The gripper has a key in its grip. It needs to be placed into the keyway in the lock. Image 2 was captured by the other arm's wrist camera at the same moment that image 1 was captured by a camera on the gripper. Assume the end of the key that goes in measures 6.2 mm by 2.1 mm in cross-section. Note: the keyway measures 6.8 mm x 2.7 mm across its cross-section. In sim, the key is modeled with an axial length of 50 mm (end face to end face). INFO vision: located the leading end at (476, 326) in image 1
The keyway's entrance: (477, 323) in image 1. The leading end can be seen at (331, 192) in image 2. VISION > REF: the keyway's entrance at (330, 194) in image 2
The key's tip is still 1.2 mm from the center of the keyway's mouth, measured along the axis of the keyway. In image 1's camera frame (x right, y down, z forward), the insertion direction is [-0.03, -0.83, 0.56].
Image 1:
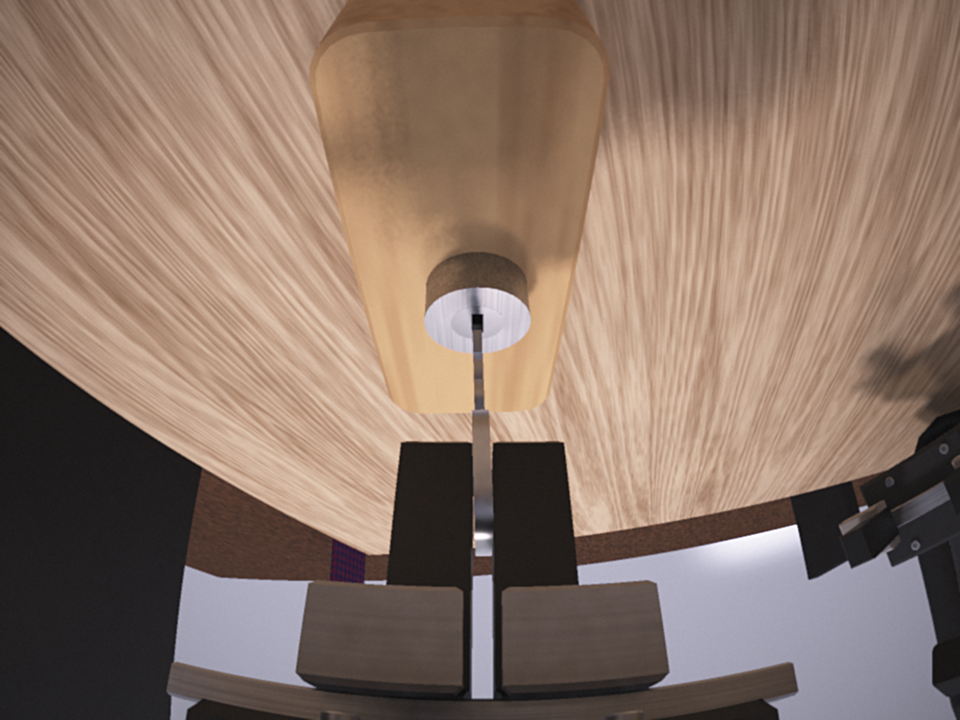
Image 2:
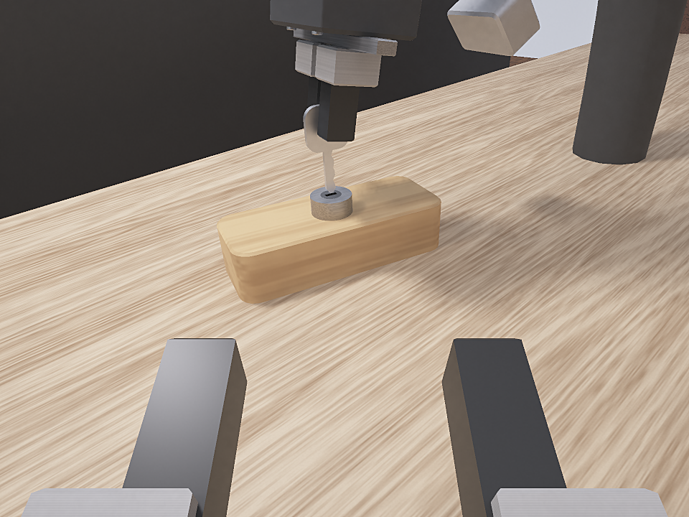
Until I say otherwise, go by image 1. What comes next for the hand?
It's lined up and straight, so guide it straight in.
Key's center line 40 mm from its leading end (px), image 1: (482, 497)
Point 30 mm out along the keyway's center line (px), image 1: (480, 444)
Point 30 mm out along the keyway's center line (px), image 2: (327, 143)
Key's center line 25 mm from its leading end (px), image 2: (328, 150)
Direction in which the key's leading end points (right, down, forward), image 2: [0.05, 0.85, 0.53]
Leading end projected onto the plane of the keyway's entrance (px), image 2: (331, 194)
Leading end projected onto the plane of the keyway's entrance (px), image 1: (476, 322)
